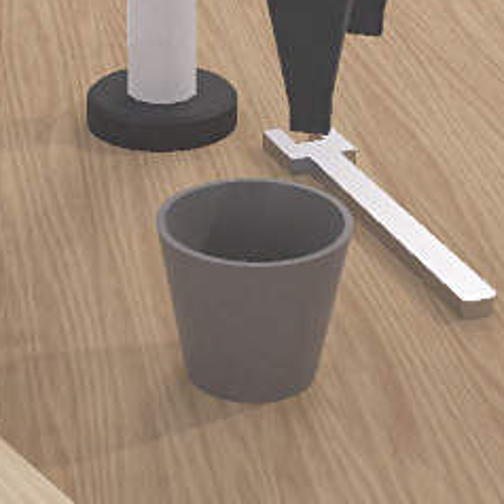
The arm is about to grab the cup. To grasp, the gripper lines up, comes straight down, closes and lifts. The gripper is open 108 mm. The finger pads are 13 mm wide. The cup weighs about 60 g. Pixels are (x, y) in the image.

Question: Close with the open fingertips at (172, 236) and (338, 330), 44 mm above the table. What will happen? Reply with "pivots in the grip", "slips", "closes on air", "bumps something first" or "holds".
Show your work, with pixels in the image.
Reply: Way in: clear.
The fingers overlap it by 30 mm from their tips.
Width at the pads: 79 mm
Once gripped, the pads press on it head-on.
Weight: about 60 g
Center of mass: (252, 301), 2 mm horizontally from the middle of where it's gripped
The pads can hold that.
Answer: holds
